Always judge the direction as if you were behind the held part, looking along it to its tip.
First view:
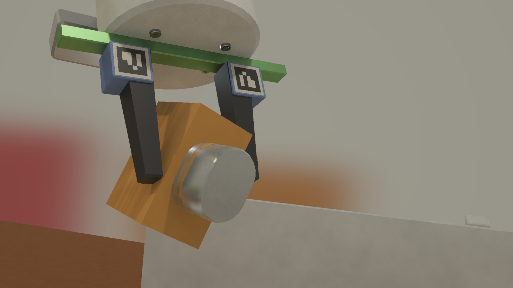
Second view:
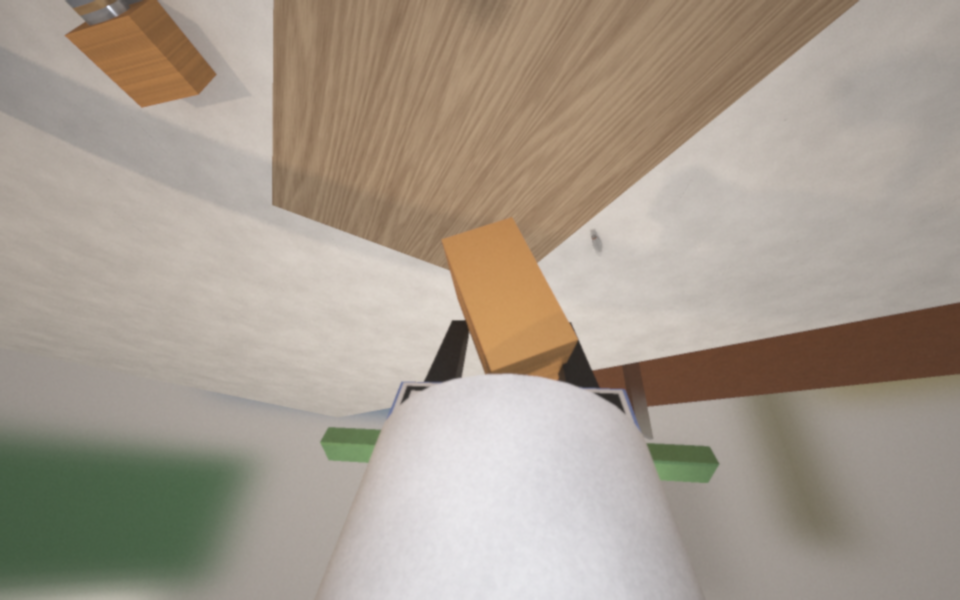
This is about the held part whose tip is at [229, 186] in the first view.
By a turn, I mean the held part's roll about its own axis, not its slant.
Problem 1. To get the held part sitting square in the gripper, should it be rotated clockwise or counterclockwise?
Clockwise
